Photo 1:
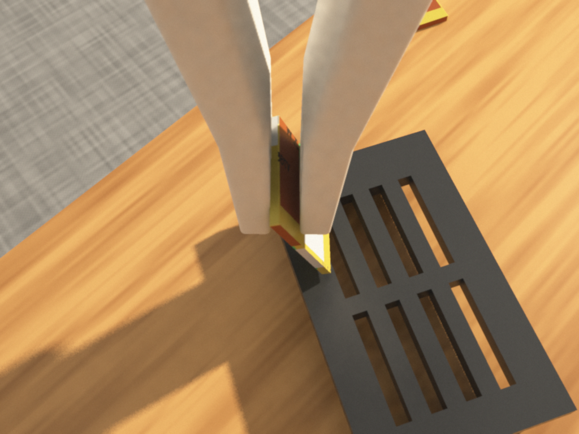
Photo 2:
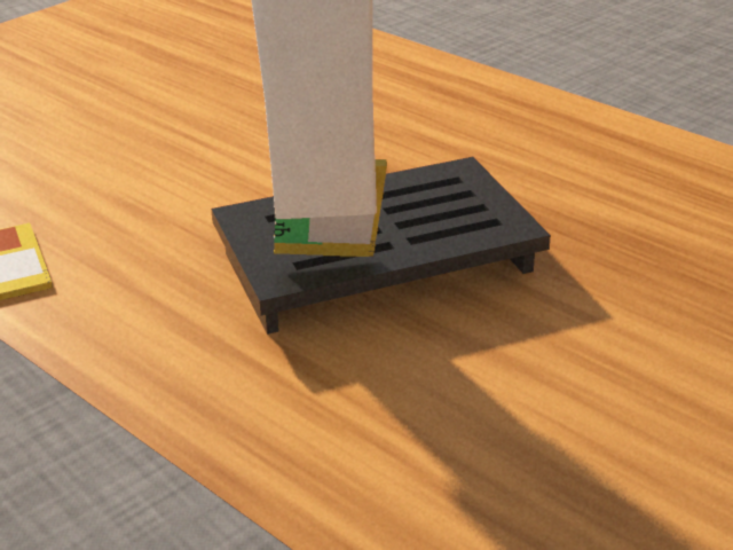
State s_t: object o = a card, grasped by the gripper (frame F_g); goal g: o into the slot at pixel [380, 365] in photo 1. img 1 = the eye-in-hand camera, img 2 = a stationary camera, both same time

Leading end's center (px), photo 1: [324, 226]
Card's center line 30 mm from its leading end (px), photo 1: [277, 172]
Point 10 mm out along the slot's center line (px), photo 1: [384, 352]
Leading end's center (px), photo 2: [323, 252]
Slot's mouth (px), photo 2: [454, 231]
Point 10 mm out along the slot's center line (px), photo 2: [456, 197]
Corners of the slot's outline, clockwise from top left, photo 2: [405, 238], [497, 218], [503, 224], [410, 245]
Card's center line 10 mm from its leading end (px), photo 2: [326, 225]
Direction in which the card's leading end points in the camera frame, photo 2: [-0.09, 0.61, 0.79]
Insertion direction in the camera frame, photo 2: [0.02, 0.82, 0.57]
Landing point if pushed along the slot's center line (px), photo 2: [324, 260]
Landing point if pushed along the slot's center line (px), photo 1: [324, 230]
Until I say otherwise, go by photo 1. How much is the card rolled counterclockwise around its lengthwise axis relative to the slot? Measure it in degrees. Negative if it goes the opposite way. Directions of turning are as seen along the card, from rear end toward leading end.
-18
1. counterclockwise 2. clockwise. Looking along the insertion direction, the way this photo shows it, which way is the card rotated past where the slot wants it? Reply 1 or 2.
2
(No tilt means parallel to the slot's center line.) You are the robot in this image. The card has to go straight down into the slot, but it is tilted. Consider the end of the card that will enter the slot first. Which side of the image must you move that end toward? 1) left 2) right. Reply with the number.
1
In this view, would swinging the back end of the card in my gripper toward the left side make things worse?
Yes
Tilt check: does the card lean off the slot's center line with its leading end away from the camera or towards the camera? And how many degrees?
Away, 8°
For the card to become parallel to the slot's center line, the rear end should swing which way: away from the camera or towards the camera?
Away
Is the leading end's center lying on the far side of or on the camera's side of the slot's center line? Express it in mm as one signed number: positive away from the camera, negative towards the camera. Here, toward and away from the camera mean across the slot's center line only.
31.5
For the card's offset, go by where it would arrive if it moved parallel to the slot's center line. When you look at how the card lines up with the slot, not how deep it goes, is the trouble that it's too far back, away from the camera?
Yes
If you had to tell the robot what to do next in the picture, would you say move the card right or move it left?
I'd say move it right.
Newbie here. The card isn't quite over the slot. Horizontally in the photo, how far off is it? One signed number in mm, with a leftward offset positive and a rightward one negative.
+15.4 mm
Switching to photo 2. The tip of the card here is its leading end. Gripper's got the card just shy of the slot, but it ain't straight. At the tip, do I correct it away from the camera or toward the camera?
Toward
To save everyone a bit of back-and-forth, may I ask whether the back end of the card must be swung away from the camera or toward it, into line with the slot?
Away
